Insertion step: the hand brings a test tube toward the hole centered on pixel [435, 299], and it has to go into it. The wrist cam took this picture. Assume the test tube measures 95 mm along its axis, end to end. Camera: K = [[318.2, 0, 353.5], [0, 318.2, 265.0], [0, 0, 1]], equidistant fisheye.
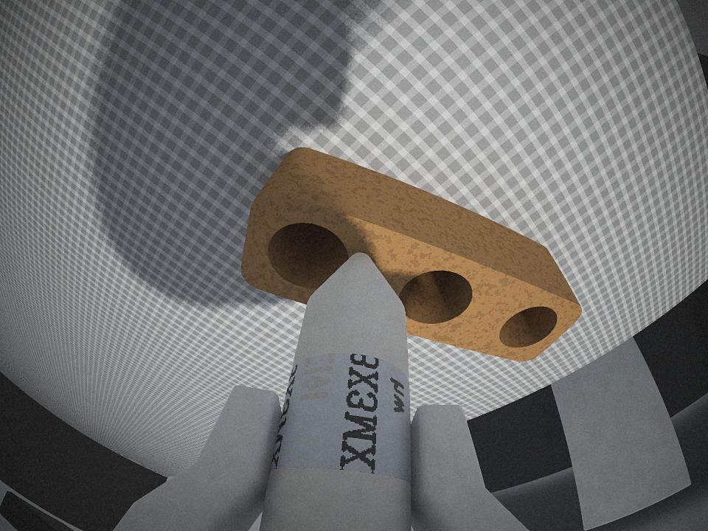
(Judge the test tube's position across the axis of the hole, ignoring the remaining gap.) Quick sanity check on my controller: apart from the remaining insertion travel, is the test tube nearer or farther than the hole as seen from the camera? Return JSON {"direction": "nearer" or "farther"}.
{"direction": "nearer"}

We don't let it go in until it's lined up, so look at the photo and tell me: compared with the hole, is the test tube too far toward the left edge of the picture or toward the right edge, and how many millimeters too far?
Toward the left edge, 26.1 mm
